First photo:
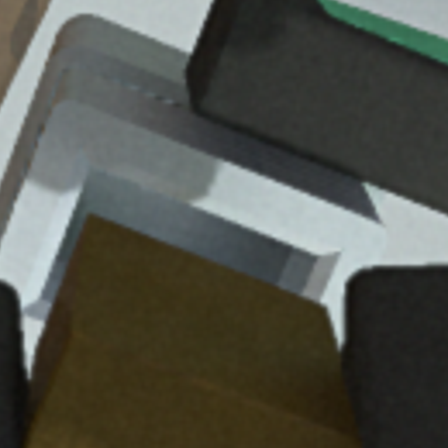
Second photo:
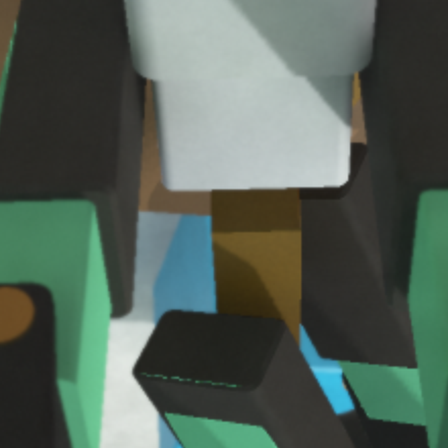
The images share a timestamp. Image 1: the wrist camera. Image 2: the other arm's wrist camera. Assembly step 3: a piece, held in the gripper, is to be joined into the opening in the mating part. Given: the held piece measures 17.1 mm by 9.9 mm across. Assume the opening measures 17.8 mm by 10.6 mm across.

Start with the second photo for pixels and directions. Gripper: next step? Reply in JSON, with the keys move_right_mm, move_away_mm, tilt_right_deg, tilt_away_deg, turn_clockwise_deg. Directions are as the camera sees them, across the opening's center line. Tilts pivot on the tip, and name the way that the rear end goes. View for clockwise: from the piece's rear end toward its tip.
{"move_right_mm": 0.0, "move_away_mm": 0.1, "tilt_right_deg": 0, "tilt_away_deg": 0, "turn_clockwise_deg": 0}
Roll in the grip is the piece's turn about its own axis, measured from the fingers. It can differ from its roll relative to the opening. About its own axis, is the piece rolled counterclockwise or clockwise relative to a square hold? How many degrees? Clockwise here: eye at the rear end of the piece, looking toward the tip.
Clockwise, 24°
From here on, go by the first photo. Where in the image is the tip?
x=180, y=325
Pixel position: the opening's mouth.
x=178, y=281
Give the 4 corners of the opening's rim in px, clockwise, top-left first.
x=90, y=168, x=320, y=259, x=263, y=390, x=37, y=302
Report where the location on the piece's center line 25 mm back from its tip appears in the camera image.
x=184, y=442
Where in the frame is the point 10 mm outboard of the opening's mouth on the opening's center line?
x=179, y=316
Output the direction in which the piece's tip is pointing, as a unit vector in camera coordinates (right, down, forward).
[0.00, -0.35, 0.94]
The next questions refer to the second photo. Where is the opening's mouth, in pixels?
x=252, y=94
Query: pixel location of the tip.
x=254, y=170
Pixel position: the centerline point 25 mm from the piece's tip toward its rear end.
x=258, y=298
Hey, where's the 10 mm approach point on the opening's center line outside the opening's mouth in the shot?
x=254, y=156
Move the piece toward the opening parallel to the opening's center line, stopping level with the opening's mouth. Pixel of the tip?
x=252, y=95
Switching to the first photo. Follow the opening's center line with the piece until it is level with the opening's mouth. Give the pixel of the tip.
x=179, y=281
